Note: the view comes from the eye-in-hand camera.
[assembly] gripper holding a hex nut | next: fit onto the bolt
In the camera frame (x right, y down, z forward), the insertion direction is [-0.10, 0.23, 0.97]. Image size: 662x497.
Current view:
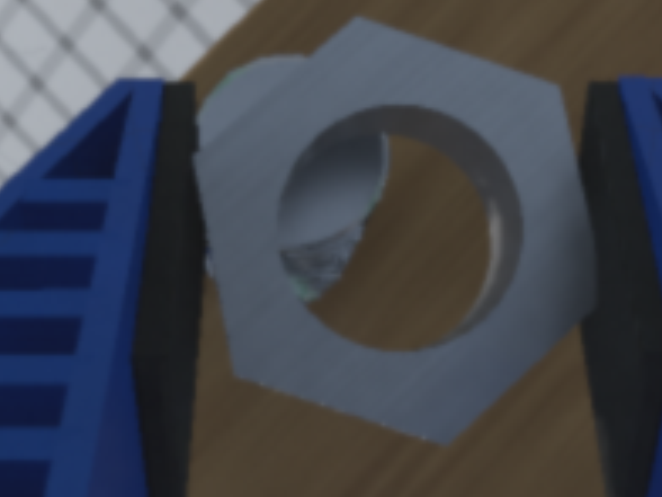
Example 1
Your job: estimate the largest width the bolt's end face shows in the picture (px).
188 px
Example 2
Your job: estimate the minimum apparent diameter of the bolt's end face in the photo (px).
183 px
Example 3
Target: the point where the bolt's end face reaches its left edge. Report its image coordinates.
(195, 149)
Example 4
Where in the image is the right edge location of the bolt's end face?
(383, 153)
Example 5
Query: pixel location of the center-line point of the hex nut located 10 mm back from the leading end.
(395, 231)
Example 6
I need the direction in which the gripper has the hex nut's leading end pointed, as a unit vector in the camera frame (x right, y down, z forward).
[-0.10, 0.17, 0.98]
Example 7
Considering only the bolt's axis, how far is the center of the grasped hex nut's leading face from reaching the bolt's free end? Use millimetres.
Unclear from nearly end-on: about 0 to 8 mm. A side view would help.
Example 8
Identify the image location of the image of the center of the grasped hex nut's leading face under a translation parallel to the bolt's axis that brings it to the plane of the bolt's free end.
(380, 245)
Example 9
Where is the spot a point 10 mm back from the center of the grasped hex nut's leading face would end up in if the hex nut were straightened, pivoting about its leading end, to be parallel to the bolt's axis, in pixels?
(395, 223)
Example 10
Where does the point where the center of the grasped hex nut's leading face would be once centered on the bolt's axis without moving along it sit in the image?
(290, 148)
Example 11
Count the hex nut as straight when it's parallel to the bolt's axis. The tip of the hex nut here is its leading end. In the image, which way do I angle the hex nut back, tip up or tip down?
Tip down
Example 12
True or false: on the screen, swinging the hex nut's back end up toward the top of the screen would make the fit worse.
False
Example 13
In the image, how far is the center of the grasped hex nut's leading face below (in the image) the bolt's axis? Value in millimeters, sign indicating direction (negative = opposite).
+7
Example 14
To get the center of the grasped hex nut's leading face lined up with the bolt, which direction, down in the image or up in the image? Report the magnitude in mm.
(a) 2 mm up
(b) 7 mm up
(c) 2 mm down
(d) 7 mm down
b
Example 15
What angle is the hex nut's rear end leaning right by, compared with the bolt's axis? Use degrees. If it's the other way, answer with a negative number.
0
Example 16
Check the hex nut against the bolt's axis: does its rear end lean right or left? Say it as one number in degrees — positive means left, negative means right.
0
